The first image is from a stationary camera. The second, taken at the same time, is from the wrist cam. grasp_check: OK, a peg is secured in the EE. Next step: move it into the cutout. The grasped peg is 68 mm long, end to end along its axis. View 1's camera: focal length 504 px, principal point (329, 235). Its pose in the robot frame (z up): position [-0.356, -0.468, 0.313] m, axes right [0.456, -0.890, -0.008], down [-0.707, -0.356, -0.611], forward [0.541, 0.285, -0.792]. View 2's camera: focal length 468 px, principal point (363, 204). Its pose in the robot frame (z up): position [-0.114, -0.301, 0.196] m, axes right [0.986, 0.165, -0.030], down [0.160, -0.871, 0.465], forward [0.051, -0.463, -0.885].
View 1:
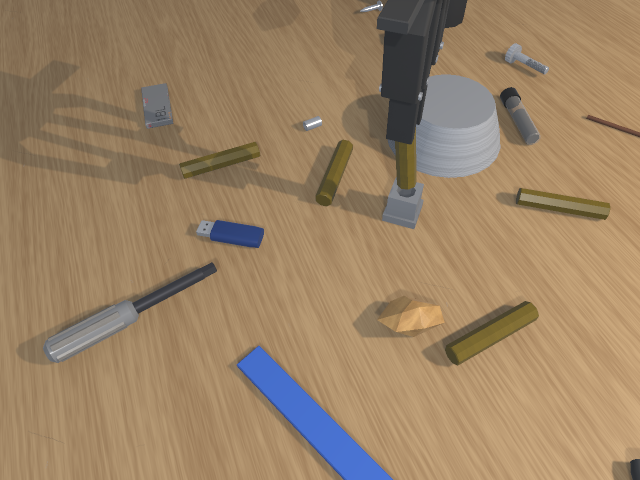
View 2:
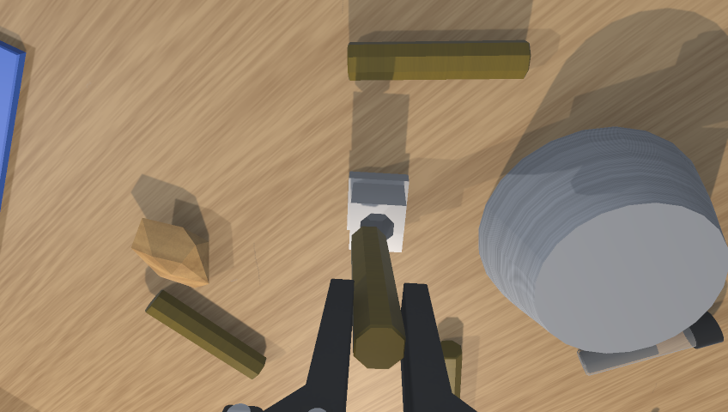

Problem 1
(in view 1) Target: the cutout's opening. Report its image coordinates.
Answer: (406, 190)
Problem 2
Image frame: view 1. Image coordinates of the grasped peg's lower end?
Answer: (406, 183)
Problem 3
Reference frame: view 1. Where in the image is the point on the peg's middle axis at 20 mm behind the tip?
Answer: (406, 162)
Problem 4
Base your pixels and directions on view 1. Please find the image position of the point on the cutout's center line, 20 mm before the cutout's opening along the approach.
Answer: (409, 171)
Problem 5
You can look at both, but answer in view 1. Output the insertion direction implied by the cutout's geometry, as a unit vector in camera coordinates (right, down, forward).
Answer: [0.01, 0.61, 0.79]
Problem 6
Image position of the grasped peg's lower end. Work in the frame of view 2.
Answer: (368, 241)
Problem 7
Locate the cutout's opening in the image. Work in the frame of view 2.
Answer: (376, 228)
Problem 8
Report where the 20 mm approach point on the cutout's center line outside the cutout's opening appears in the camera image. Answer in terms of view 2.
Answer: (376, 255)
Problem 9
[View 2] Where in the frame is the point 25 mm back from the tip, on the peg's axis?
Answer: (371, 271)
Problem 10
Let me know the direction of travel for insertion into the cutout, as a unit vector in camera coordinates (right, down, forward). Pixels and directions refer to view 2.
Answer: [0.03, -0.47, 0.88]
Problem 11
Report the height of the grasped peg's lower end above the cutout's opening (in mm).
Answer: 10.5
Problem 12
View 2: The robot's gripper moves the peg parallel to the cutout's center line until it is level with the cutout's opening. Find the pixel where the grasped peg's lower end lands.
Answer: (368, 228)
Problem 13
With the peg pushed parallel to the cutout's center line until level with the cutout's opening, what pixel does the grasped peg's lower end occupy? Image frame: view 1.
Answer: (405, 193)
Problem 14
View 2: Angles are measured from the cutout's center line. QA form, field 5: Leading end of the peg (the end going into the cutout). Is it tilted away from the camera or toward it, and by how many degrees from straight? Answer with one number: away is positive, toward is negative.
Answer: 9°
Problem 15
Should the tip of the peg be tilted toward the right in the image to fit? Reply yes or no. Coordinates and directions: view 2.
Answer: yes
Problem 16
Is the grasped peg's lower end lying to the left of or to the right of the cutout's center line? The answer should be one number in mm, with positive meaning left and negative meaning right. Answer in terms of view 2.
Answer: 3.3
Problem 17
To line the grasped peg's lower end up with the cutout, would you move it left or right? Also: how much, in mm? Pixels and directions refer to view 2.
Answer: 3.3 mm right
